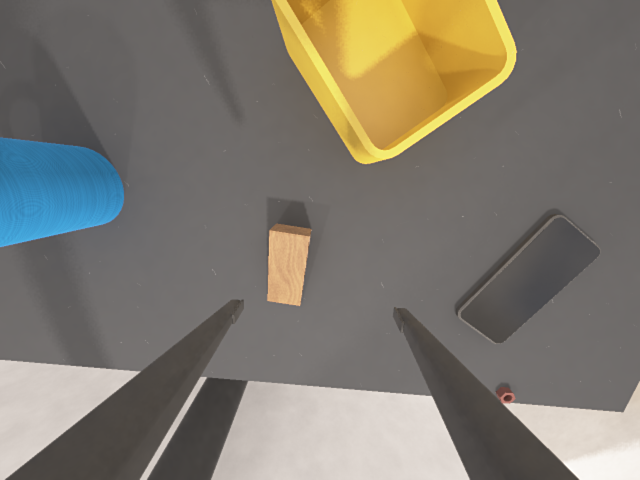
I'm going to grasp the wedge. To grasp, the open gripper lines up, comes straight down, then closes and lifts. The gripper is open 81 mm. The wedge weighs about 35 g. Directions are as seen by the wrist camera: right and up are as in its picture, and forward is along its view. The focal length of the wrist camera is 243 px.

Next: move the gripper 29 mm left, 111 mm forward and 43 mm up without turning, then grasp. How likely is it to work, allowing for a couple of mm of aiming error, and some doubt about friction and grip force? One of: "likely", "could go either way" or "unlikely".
likely

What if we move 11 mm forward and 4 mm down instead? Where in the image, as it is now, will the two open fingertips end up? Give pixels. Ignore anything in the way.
(250, 305) and (388, 312)

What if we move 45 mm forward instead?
(263, 287) and (374, 293)
